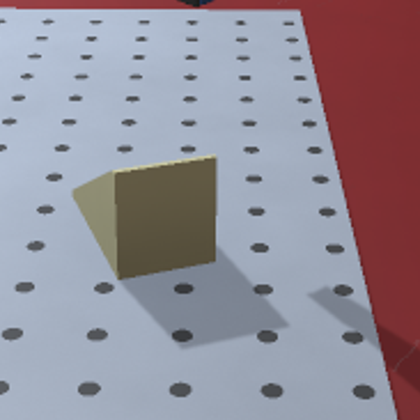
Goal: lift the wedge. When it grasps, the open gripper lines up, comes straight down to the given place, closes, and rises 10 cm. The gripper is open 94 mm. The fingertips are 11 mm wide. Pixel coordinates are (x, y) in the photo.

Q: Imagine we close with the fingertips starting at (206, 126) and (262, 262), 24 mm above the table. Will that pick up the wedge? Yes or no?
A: No
